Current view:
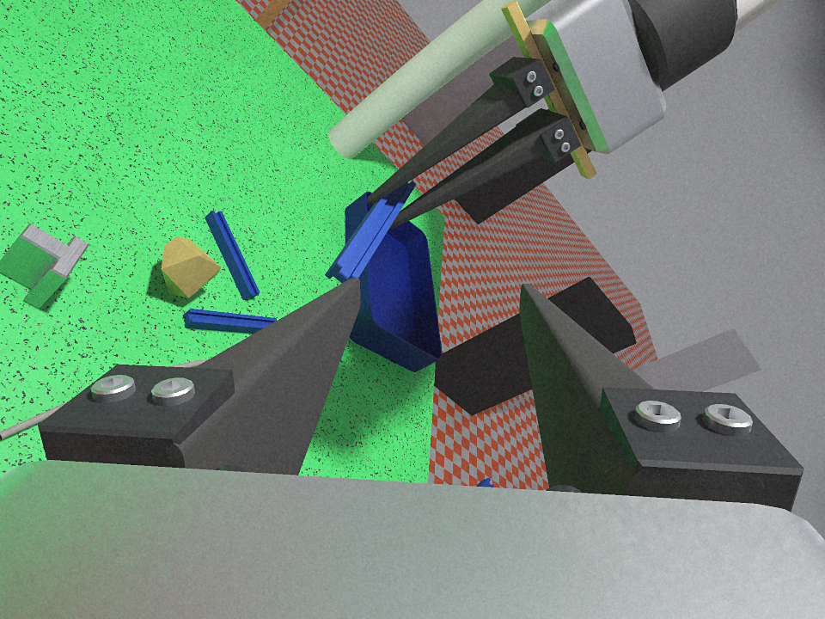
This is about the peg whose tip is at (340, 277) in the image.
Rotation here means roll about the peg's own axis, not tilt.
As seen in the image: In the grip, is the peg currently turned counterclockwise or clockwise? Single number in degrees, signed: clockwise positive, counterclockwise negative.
-17
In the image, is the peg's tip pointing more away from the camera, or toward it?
Toward
